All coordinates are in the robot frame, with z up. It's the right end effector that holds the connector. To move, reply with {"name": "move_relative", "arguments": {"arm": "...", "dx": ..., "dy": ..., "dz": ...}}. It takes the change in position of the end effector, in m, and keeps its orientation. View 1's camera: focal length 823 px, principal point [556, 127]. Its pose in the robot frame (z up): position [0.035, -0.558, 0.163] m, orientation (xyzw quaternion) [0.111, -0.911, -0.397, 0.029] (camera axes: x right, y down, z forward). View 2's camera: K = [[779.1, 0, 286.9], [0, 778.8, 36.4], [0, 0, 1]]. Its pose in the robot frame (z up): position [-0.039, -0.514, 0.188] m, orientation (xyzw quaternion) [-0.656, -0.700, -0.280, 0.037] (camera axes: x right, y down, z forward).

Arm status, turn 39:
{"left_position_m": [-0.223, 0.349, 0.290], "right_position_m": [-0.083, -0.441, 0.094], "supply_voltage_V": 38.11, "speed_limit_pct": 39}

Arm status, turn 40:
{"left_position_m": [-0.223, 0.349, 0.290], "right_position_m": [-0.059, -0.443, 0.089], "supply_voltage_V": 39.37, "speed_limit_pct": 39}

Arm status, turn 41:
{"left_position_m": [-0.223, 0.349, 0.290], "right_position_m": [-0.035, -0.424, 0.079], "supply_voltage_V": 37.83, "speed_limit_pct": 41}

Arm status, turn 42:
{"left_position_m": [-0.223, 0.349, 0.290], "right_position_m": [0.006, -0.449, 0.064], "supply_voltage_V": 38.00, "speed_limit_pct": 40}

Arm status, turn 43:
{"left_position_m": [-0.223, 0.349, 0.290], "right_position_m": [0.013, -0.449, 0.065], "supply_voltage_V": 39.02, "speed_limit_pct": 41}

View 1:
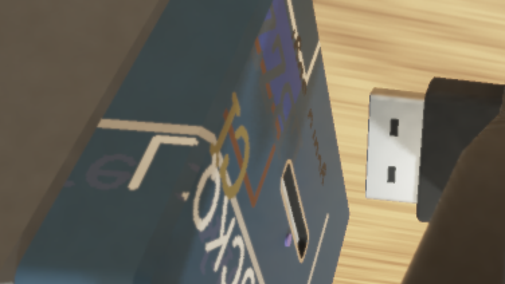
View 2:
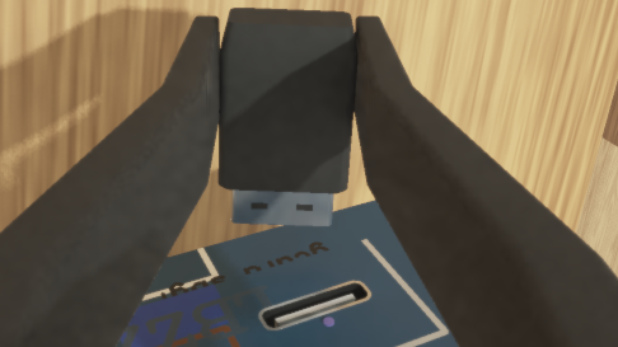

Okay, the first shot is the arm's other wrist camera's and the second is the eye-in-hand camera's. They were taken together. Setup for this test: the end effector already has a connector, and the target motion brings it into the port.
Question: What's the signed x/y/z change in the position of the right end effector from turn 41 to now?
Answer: [0.048, -0.025, -0.014]

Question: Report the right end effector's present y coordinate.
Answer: -0.449 m

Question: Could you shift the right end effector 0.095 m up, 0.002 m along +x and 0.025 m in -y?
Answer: {"name": "move_relative", "arguments": {"arm": "right", "dx": 0.002, "dy": -0.025, "dz": 0.095}}

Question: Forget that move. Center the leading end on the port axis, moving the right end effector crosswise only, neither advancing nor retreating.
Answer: {"name": "move_relative", "arguments": {"arm": "right", "dx": 0.000, "dy": 0.000, "dz": 0.016}}
